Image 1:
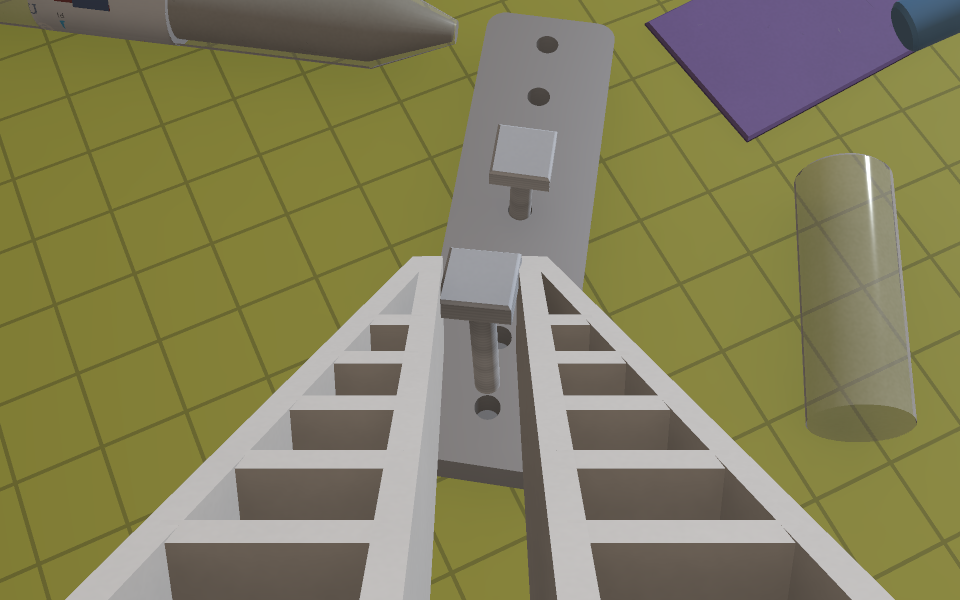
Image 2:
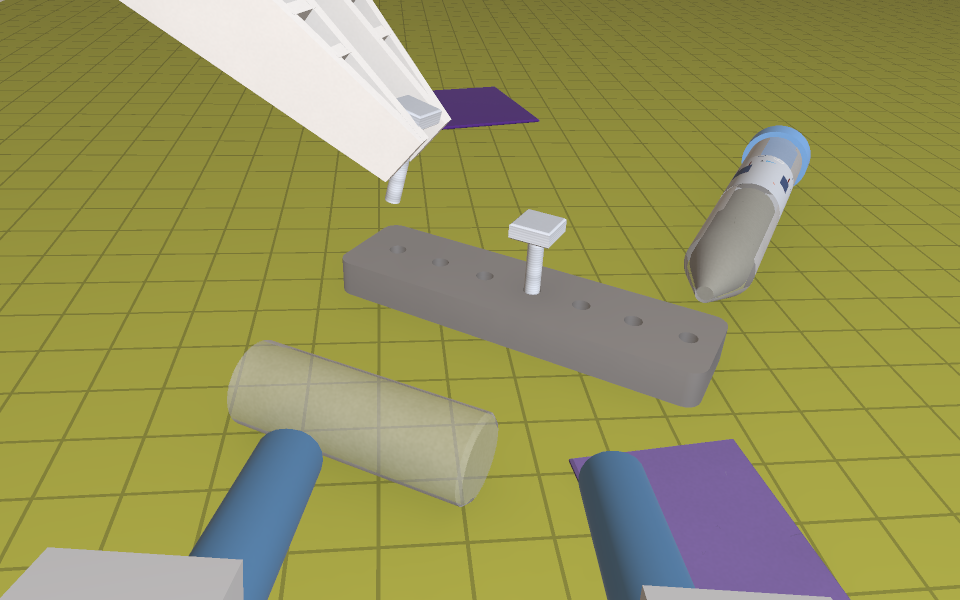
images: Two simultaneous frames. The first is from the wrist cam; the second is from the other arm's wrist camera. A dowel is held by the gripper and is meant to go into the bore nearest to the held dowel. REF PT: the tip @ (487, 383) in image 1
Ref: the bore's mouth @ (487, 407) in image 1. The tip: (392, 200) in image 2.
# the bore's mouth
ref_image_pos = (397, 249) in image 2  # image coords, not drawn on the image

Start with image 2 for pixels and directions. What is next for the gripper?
Swing the dowel's rear end 12 deg left and 3 deg away from the camera, pivoting on its tip. Move the dowel 0.0014 m right and 0.0008 m towards the camera. Then slide it straight in.
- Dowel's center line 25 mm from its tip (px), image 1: (480, 290)
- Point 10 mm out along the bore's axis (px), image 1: (487, 386)
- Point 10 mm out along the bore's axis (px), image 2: (397, 218)
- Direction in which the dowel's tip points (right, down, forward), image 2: [-0.26, 0.81, 0.53]
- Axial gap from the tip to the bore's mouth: 0.0154 m
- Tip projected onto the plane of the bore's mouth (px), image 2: (393, 248)
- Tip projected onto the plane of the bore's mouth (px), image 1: (486, 415)
